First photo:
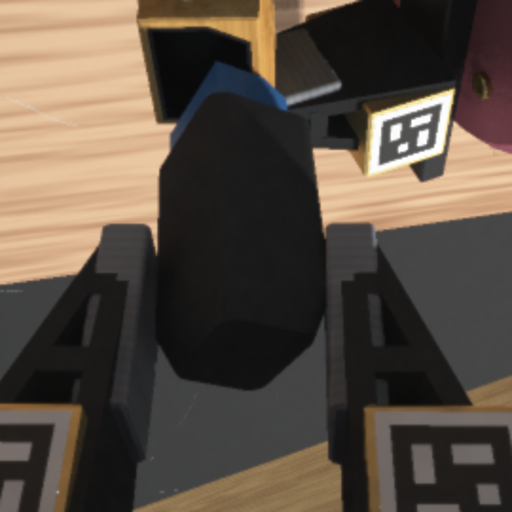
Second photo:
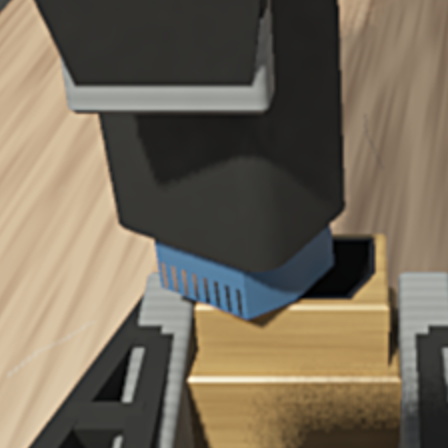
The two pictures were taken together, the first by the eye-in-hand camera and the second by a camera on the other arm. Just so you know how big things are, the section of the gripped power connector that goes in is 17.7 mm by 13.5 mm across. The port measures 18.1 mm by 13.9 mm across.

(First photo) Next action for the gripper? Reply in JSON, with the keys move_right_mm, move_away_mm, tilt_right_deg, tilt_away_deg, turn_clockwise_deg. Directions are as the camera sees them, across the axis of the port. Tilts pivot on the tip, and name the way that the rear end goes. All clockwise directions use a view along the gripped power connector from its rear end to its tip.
{"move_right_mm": -4.6, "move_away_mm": -5.9, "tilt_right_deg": -5, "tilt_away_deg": 0, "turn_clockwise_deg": -30}
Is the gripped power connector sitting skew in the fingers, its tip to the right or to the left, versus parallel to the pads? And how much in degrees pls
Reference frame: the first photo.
4.7° left
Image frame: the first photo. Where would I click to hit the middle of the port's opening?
[204, 76]
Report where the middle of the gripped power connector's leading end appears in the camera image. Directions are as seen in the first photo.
[230, 110]
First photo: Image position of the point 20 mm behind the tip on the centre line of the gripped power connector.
[235, 208]
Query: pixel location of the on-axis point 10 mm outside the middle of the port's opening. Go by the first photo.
[199, 122]
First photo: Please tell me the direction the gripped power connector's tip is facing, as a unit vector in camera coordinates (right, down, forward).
[-0.06, -0.78, 0.63]
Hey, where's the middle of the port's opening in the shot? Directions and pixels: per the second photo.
[296, 267]
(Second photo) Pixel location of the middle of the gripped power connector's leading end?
[239, 274]
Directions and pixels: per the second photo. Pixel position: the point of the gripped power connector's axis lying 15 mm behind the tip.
[227, 162]
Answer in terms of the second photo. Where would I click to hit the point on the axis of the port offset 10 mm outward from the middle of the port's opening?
[293, 193]
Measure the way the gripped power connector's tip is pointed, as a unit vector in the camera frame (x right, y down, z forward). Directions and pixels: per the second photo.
[0.02, 0.85, 0.53]
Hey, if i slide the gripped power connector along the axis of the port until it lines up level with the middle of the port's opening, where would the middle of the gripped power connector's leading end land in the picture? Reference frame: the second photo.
[240, 282]
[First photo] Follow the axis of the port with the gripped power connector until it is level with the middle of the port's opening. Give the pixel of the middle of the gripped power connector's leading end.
[231, 105]
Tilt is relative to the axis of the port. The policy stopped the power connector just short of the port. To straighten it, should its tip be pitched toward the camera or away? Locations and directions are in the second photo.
Its tip should be pitched toward the camera.
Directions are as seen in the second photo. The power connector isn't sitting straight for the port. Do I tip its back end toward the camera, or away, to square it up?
Away
